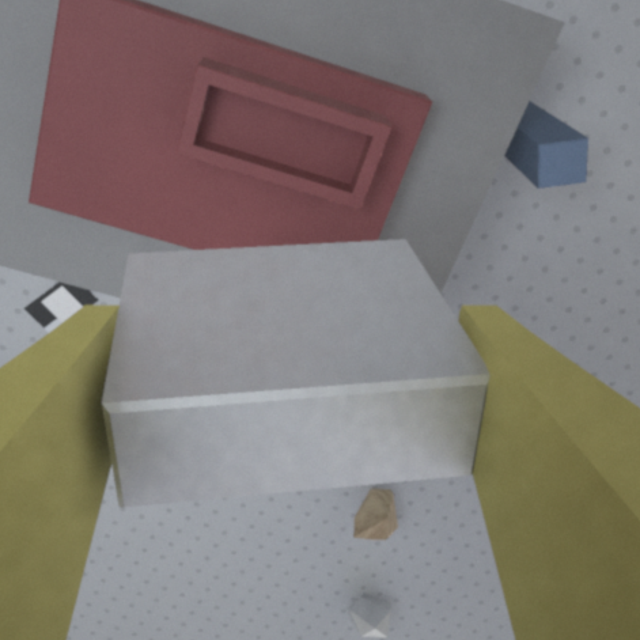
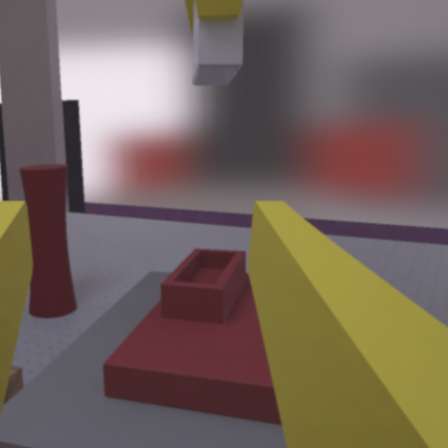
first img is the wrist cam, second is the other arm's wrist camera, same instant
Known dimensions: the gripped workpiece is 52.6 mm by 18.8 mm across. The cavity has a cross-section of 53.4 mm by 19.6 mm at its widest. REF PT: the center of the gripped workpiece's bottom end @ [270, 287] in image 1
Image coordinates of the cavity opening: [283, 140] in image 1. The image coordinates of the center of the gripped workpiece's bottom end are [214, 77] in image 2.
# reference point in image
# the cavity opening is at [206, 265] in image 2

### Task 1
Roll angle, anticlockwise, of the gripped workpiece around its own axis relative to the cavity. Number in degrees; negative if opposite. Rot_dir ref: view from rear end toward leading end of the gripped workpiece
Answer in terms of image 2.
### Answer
17

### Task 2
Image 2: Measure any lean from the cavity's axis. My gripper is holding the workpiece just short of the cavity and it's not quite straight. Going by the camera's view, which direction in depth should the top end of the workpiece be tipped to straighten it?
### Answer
Toward the camera

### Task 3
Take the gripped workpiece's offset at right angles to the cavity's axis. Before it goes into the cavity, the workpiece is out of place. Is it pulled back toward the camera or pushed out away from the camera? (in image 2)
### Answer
Pulled back

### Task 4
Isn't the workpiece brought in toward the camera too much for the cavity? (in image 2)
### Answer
Yes

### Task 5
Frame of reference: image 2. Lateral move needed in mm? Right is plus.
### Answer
-5.8 mm

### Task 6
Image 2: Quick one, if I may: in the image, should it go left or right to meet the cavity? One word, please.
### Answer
left

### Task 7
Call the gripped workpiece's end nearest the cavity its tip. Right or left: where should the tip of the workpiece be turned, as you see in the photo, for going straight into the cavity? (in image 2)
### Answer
right

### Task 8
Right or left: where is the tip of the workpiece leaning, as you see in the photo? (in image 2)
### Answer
left

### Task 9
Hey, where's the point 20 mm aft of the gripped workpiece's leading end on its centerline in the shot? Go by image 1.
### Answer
[281, 343]

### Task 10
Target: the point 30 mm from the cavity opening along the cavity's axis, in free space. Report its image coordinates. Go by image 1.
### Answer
[281, 168]

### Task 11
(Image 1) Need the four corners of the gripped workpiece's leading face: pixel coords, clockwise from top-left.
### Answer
[134, 255], [398, 241], [392, 315], [143, 331]

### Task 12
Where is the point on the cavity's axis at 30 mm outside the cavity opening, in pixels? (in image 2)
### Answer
[205, 207]

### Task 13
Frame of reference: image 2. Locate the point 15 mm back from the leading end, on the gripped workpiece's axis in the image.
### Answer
[215, 45]

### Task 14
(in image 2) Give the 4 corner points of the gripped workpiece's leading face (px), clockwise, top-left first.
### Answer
[200, 66], [239, 67], [226, 85], [194, 85]

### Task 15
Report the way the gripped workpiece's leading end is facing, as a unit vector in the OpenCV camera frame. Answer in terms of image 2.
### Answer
[-0.02, 1.00, 0.02]

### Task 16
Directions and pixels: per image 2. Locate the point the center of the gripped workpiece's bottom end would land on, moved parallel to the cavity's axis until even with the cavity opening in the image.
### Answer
[218, 266]

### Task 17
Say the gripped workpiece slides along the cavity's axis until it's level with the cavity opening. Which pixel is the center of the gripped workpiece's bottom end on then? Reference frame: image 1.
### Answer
[278, 158]
